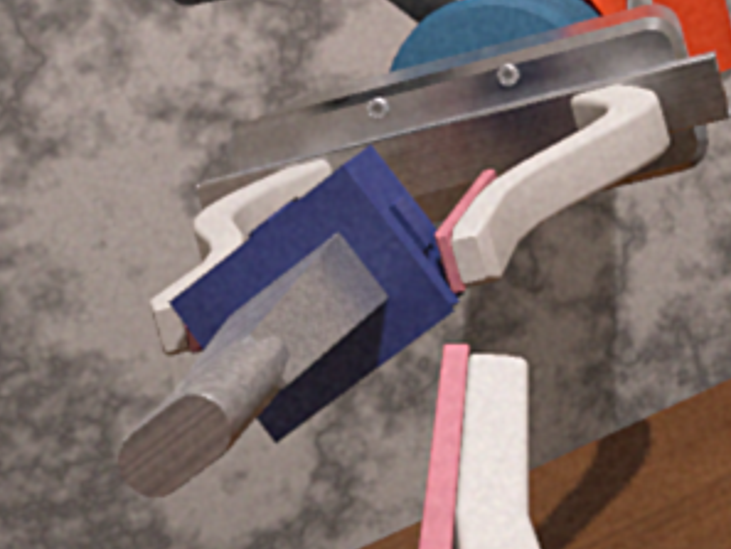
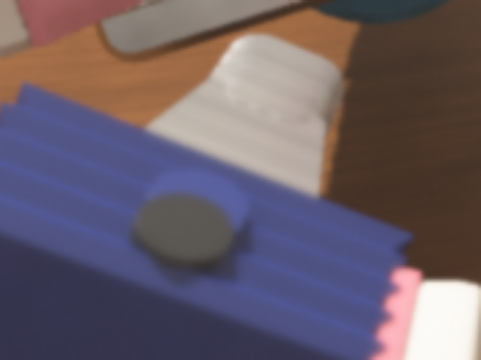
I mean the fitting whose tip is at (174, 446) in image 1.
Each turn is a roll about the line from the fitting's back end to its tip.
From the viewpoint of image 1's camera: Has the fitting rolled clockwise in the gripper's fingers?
No
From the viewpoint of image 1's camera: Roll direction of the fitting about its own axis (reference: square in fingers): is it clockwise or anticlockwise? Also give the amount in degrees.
Anticlockwise, 23°
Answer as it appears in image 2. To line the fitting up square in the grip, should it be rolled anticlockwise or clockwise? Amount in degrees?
Anticlockwise, 23°
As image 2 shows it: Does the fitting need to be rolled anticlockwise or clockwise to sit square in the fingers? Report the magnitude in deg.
Anticlockwise, 23°
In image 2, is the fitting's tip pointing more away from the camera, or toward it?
Away
